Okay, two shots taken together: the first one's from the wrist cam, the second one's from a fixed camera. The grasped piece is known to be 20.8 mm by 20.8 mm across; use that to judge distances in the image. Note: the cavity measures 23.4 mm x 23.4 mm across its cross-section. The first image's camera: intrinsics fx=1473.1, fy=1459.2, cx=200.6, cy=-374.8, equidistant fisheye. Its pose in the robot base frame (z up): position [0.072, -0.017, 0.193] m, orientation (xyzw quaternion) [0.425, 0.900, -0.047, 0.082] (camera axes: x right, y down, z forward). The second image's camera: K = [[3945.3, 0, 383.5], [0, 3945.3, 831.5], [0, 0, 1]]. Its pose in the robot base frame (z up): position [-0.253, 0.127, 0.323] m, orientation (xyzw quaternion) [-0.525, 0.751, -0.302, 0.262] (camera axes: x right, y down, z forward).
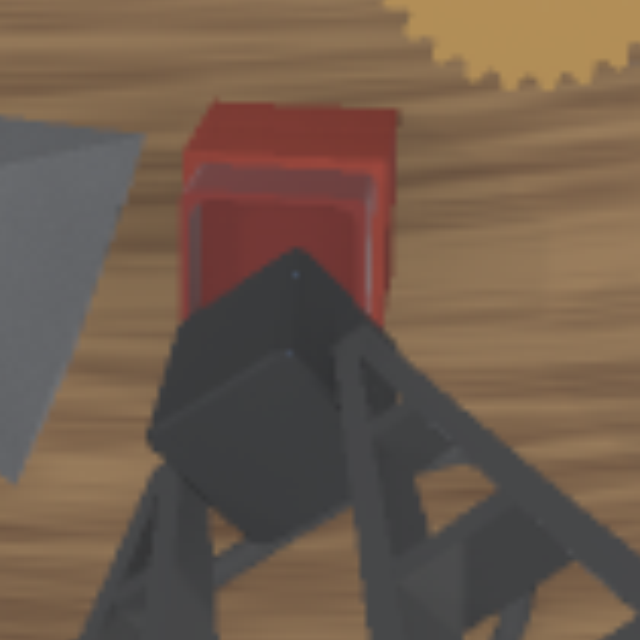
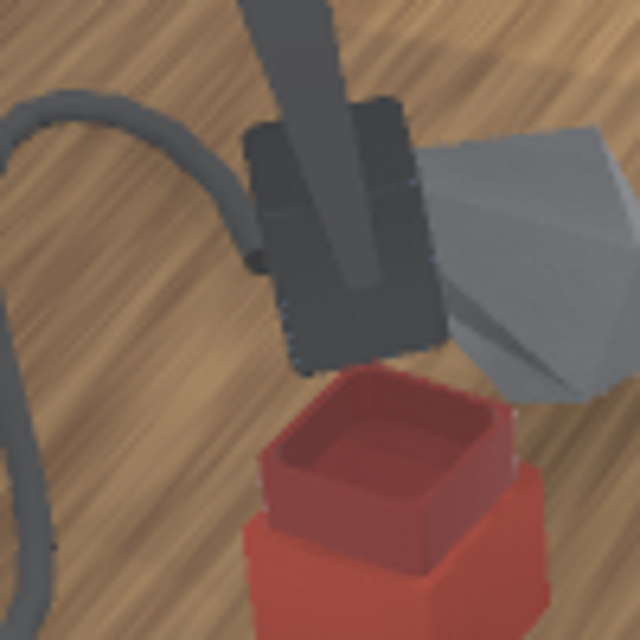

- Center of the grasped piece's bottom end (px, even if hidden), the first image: (288, 340)
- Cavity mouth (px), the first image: (271, 278)
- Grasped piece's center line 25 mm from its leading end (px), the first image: (272, 451)
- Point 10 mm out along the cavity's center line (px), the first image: (261, 308)
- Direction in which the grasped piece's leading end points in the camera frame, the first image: [0.12, -0.05, 0.99]
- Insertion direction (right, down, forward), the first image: [0.19, 0.02, 0.98]
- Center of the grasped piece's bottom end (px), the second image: (363, 318)
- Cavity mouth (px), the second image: (385, 434)
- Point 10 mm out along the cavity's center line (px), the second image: (380, 373)
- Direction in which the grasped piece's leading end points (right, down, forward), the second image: [0.17, 0.71, 0.69]
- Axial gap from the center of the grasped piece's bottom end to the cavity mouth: 23.2 mm
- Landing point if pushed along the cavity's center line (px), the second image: (377, 460)
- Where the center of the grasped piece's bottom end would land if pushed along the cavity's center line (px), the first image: (310, 267)
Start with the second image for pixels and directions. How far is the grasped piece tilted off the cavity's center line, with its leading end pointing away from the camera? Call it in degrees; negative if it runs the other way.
1
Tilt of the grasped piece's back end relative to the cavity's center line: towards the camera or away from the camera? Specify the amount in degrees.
Towards, 1 degree
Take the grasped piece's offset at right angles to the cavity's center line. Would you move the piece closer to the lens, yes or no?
No
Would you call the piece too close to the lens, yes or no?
Yes
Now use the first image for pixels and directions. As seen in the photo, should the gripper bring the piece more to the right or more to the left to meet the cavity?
It should bring it more to the left.
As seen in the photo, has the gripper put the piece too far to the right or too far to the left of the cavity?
It has put it too far to the right.
